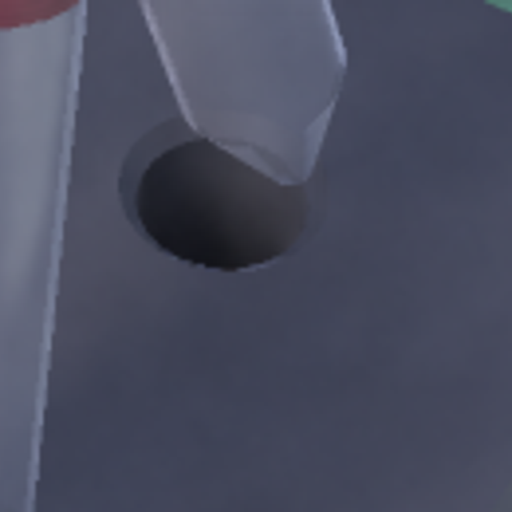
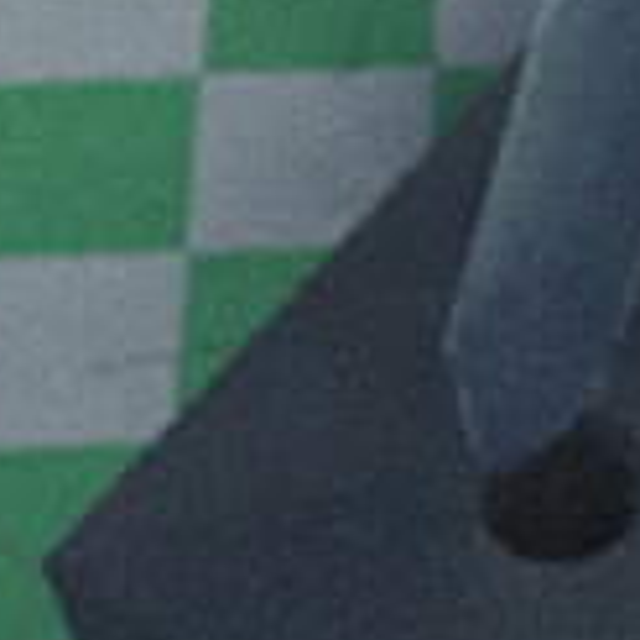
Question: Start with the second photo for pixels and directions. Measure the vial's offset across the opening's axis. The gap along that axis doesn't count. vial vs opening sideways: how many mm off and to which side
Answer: 3.1 mm, left

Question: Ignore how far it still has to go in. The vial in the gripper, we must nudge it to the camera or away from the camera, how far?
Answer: To the camera, 1.0 mm.

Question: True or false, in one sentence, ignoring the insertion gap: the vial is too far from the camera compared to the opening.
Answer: True, it is too far from the camera.

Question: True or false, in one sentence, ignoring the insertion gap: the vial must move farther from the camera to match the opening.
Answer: False, it must not move farther from the camera.

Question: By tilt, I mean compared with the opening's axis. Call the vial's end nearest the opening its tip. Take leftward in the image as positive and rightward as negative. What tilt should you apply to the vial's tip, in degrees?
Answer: -20°

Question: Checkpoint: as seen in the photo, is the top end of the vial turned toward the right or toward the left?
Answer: right

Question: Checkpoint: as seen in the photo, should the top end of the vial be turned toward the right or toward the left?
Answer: left
